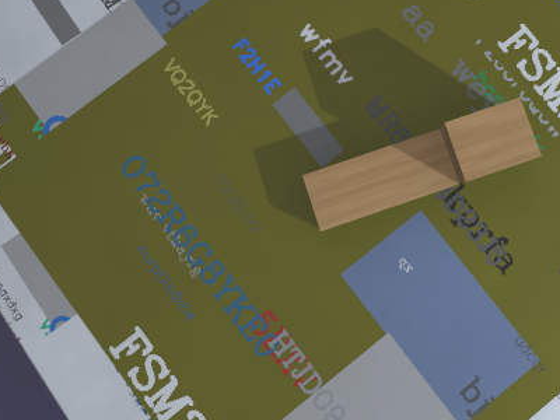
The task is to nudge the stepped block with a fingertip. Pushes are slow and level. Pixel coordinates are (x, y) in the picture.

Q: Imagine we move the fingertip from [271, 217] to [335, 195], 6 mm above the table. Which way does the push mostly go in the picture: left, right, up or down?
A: right

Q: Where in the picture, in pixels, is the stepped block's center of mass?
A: [440, 159]

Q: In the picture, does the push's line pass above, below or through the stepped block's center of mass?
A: Through it

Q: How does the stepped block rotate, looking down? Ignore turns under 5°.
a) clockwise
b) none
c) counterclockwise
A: b
